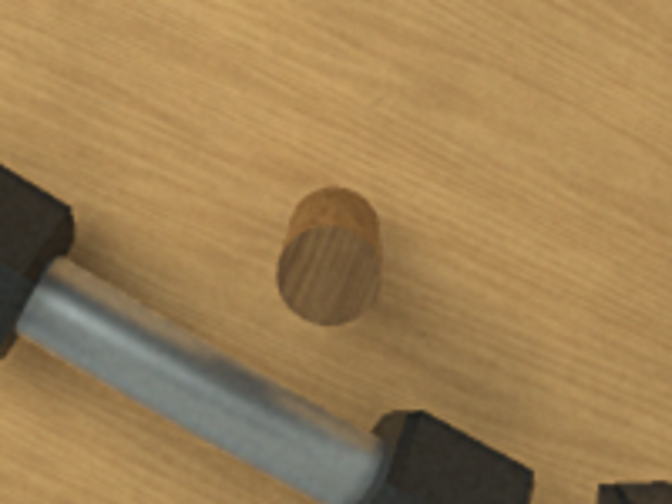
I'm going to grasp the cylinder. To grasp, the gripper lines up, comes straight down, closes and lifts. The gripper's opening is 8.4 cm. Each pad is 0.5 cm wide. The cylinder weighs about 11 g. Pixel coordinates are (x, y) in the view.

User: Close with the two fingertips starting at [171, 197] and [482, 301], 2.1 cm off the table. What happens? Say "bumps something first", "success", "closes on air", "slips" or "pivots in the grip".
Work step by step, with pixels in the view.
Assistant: Way in: clear.
The fingers overlap it by 1.8 cm from their tips.
Width at the pads: 2.4 cm
Once gripped, the pads press on it head-on.
Weight: about 11 g
Center of mass: [331, 252], 0.1 cm horizontally from the middle of where it's gripped
The pads can hold that.
Answer: success
